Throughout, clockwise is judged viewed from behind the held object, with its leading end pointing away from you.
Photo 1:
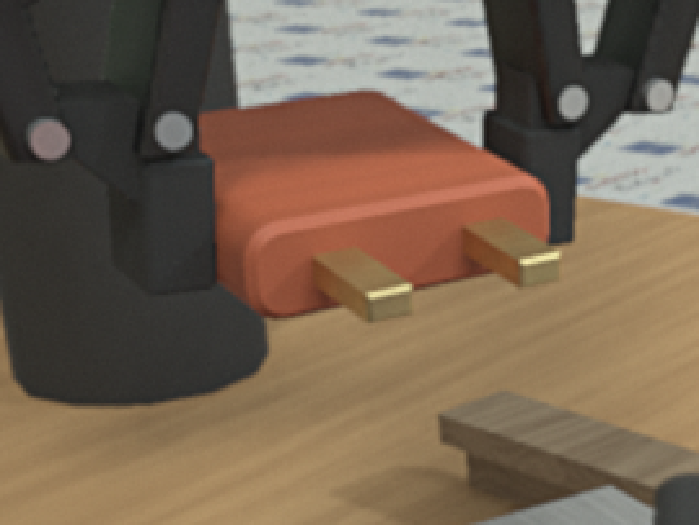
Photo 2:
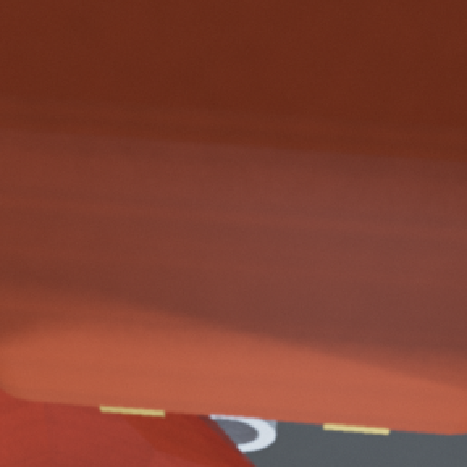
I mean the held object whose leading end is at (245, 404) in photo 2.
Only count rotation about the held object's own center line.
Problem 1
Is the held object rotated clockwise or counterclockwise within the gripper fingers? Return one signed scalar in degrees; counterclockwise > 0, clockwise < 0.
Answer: -5
